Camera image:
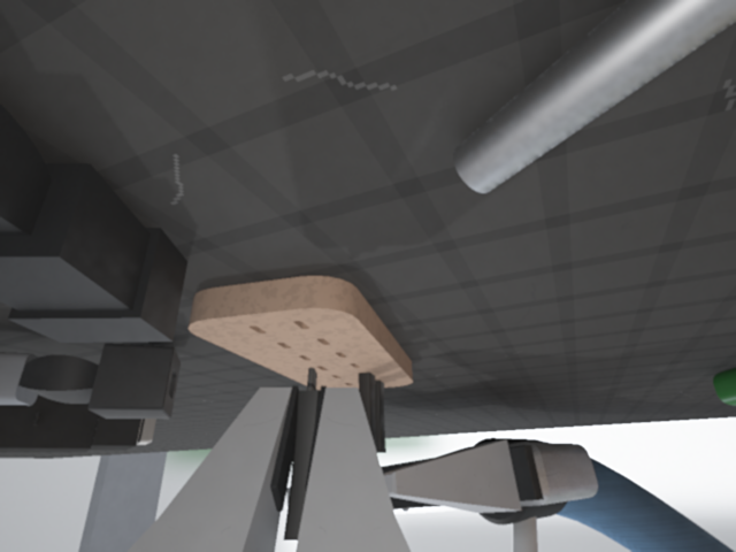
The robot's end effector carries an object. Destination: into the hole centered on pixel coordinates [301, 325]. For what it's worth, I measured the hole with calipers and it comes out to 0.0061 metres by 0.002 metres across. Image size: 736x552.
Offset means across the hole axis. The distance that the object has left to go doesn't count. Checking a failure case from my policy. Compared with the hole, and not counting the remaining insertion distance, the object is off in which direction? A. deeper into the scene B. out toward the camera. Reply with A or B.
B
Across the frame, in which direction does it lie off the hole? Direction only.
right
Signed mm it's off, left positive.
-2.9 mm
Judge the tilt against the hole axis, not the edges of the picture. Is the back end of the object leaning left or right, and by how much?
Left, 2°
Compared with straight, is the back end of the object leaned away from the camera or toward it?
Toward the camera
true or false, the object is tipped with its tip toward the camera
false
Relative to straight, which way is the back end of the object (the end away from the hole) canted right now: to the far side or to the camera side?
Camera side
